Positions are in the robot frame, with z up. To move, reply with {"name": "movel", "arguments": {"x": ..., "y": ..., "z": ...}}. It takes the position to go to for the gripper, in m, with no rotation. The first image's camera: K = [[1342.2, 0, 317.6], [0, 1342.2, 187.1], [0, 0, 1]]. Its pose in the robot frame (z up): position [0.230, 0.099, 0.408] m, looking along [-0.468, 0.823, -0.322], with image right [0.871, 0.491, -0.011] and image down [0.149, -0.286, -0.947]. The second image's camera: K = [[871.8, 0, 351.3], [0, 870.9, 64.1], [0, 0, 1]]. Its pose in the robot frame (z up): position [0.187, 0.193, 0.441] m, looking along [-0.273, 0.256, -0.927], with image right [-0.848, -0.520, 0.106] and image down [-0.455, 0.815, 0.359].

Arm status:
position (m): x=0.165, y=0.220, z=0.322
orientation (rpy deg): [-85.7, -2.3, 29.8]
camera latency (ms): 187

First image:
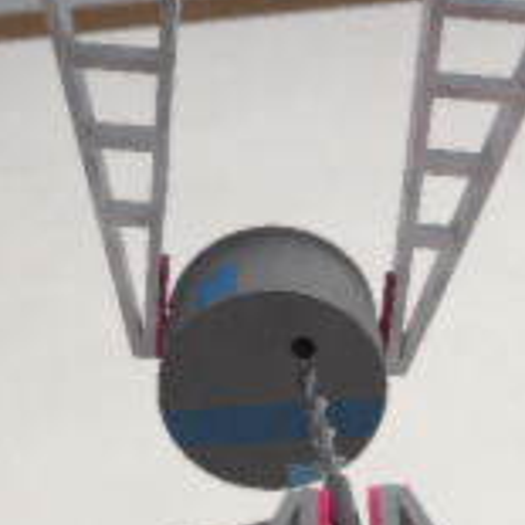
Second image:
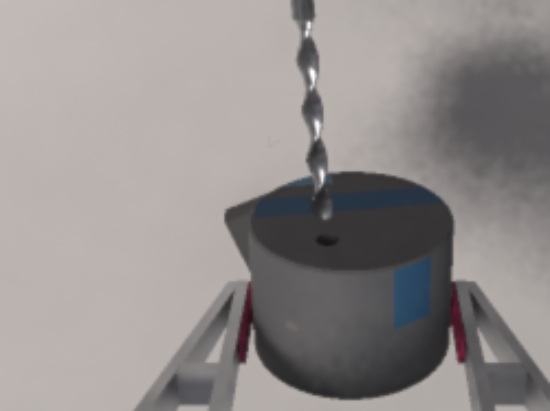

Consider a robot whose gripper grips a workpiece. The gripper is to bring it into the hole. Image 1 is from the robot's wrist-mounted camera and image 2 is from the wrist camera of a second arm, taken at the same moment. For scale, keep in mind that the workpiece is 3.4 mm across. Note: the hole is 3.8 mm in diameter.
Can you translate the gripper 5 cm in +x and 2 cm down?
{"name": "movel", "arguments": {"x": 0.215, "y": 0.220, "z": 0.302}}
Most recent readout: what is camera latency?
187 ms
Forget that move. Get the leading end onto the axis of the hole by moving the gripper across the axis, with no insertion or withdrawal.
{"name": "movel", "arguments": {"x": 0.164, "y": 0.220, "z": 0.324}}
